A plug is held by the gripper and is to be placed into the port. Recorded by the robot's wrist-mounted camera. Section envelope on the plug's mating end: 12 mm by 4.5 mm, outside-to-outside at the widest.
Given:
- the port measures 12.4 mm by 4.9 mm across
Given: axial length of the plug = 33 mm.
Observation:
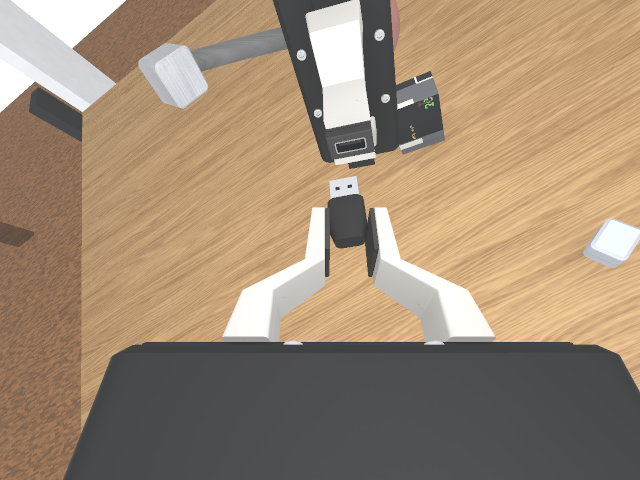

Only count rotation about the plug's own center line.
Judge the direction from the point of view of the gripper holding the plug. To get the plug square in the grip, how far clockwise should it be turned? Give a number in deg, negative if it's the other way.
13

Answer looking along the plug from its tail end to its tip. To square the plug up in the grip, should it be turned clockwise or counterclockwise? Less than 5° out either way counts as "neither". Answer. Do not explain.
clockwise

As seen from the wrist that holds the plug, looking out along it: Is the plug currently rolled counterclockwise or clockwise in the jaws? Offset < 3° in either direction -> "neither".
counterclockwise
